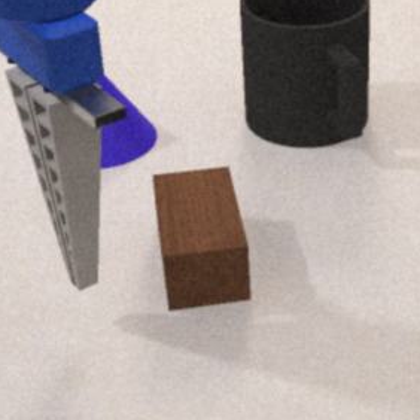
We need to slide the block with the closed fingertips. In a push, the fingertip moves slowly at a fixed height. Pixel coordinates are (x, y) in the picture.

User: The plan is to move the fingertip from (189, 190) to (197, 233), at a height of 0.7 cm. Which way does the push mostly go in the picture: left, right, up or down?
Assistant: down

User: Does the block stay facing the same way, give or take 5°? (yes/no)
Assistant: yes
